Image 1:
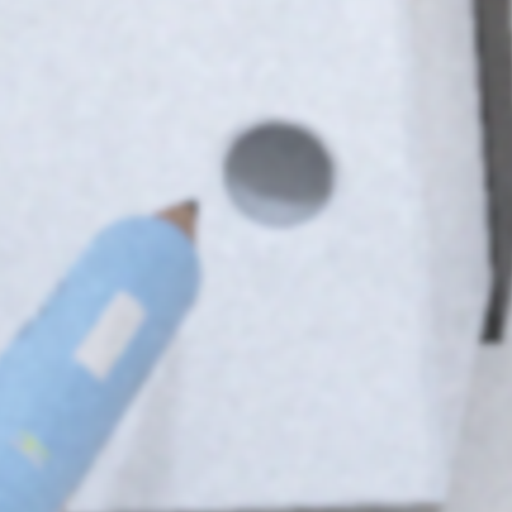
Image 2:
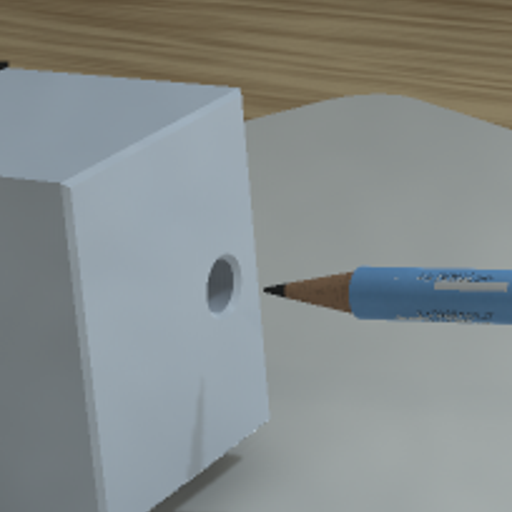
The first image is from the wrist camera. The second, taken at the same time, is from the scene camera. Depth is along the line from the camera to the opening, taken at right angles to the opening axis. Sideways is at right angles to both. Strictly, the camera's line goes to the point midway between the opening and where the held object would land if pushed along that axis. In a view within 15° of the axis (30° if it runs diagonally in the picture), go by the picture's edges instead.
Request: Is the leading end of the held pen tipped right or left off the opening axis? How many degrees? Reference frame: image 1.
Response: 2° right

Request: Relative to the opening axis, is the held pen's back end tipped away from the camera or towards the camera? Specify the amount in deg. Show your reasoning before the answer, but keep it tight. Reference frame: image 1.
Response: Leading end at [192, 203]
30 mm back along its center line: [98, 334]
If it were straight, that would be at [101, 373]
The difference has a component of 34.0 px towards the camera
At about 14.57 px/mm, that's 34.0 / 14.57 = 2.3 mm
Its back end leans asin(2.3 / 30) = 4° that way, so its leading end points away from the camera
So: 4° towards

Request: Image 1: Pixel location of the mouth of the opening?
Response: [276, 180]

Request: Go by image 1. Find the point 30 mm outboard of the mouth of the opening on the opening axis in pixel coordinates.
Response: [204, 337]

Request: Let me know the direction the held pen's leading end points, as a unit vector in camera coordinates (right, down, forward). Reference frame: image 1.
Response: [0.00, -0.16, 0.99]

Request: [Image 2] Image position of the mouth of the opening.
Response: [224, 287]

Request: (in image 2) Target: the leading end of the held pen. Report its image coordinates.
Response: [265, 290]

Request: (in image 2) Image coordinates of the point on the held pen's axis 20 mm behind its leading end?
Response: [375, 293]

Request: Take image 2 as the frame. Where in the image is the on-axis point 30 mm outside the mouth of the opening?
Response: [388, 307]

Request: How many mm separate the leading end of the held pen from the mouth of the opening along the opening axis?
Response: 10.4 mm

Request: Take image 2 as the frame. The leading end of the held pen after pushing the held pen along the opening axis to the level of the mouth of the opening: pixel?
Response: [209, 283]

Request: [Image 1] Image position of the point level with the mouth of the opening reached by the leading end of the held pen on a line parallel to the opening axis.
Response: [218, 155]
